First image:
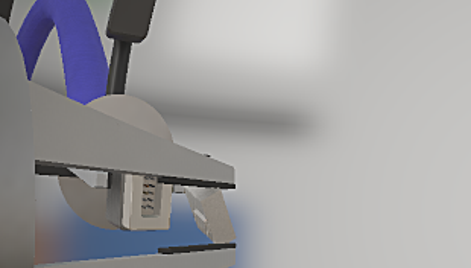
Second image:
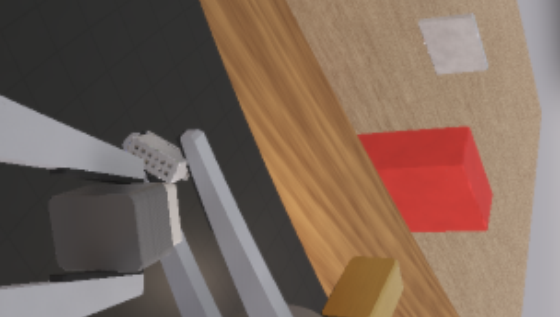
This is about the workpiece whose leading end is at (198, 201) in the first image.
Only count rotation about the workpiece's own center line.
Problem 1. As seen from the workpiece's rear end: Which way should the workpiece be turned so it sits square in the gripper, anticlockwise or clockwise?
clockwise
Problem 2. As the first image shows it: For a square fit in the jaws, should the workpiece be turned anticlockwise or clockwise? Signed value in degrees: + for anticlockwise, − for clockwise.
-30.6
